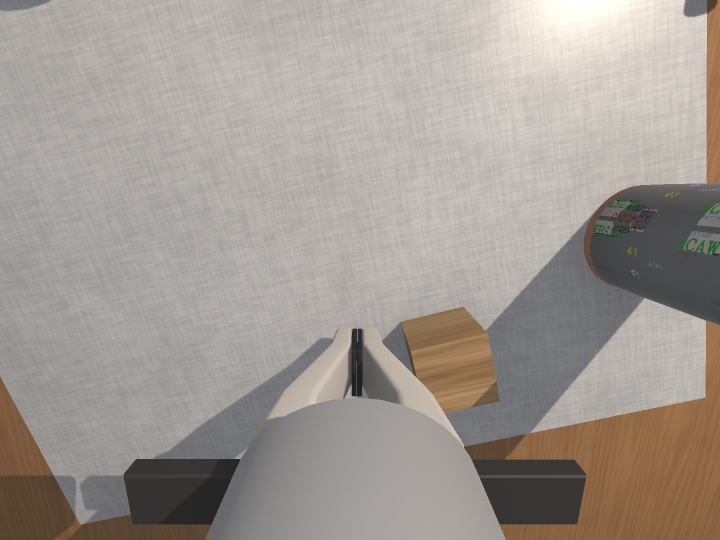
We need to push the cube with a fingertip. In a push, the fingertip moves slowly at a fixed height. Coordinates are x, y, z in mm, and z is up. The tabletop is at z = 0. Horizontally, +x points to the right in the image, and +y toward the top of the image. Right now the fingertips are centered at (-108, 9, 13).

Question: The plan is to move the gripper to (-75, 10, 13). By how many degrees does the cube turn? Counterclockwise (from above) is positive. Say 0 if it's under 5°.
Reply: -15

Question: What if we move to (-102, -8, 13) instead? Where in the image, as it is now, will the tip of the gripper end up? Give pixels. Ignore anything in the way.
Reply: (368, 378)

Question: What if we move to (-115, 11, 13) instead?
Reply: (344, 345)

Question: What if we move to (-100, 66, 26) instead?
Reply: (376, 242)

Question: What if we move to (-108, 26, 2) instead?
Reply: (357, 308)
